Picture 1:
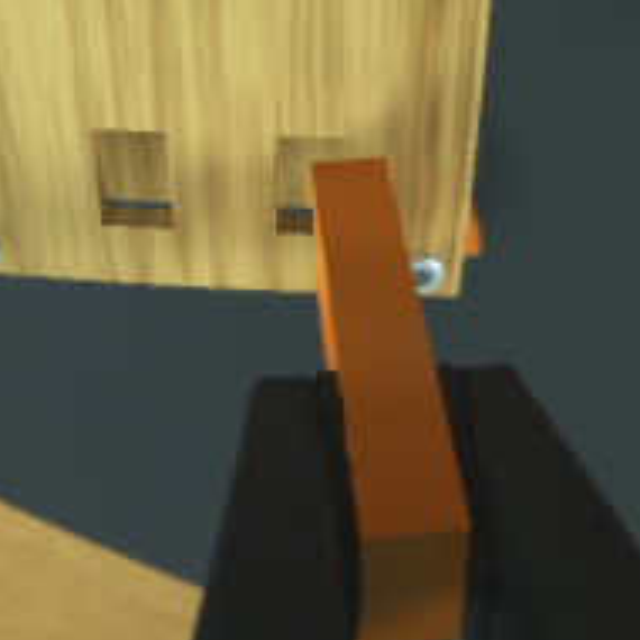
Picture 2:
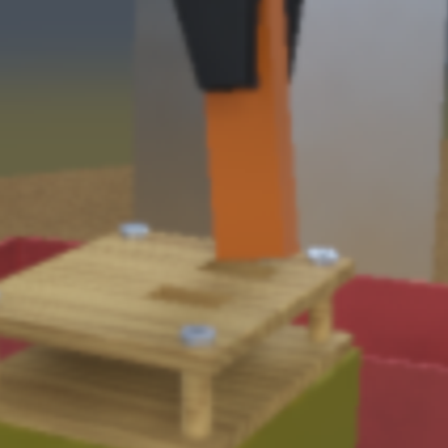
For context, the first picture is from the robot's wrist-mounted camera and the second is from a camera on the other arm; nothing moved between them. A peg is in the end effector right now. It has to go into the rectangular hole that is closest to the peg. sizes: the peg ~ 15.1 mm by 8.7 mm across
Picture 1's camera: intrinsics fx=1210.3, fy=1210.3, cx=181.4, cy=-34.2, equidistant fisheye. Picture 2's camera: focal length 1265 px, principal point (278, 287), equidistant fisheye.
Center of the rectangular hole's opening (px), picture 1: (313, 187)
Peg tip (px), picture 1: (348, 213)
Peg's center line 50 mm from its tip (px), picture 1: (401, 525)
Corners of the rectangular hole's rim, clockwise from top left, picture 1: (274, 136), (353, 138), (350, 236), (275, 233)
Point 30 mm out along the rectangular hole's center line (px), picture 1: (297, 380)
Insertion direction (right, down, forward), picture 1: [0.14, -0.51, 0.85]
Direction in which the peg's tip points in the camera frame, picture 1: [0.02, -0.37, 0.93]
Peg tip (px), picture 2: (258, 256)
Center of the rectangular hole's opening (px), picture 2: (238, 269)
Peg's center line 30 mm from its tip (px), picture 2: (248, 111)
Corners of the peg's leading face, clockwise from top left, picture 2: (215, 260), (232, 255), (299, 253), (284, 258)
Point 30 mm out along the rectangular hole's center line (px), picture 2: (241, 123)
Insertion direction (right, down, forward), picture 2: [-0.03, 0.96, 0.28]
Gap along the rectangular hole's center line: 2 mm
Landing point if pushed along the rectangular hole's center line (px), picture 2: (257, 265)
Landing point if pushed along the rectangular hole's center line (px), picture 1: (349, 203)
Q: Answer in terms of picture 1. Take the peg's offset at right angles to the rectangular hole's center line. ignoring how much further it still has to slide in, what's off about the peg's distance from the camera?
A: it's too far
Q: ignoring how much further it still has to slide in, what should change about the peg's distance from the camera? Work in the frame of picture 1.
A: make it closer
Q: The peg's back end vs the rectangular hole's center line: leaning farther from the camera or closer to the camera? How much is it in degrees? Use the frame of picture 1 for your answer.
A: Closer, 9.2 deg
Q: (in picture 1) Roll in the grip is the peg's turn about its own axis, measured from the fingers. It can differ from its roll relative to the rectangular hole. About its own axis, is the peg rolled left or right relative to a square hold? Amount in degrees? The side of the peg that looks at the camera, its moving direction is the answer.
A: Left, 2.1 deg
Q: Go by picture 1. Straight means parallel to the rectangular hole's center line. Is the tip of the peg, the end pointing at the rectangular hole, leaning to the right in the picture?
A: No
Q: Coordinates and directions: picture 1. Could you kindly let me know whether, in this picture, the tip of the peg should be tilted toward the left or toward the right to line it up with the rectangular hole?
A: The tip should be tilted toward the right.
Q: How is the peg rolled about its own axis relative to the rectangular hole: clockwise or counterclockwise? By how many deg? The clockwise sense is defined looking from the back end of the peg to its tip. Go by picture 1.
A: Counterclockwise, 2.1 deg
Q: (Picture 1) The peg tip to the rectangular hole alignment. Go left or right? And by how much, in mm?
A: Left, 4 mm
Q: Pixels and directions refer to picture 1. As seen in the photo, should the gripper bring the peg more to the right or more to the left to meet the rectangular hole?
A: It should bring it more to the left.
